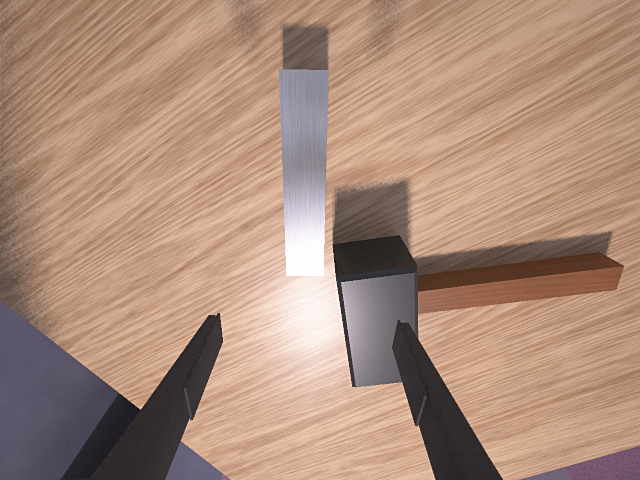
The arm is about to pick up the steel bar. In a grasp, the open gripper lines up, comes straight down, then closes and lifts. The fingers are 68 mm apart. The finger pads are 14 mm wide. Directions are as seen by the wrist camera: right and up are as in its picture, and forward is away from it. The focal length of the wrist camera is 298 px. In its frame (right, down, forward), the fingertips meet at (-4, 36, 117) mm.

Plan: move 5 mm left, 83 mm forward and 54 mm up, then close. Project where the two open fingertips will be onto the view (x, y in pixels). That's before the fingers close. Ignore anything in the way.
(255, 210) and (356, 215)

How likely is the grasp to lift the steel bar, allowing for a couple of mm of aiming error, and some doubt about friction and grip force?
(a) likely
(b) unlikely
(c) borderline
c

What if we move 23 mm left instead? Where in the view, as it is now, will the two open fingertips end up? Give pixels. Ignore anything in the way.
(162, 327) and (335, 333)

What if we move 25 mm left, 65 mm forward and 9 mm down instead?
(215, 310) and (326, 314)

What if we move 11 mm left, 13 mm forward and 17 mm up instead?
(207, 279) and (363, 285)

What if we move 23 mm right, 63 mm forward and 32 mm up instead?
(294, 243) and (406, 248)

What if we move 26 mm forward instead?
(240, 311) and (381, 316)

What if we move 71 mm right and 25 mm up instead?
(403, 264) and (572, 271)

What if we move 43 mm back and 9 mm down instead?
(164, 417) and (437, 424)

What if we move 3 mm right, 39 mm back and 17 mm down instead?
(183, 436) and (441, 442)
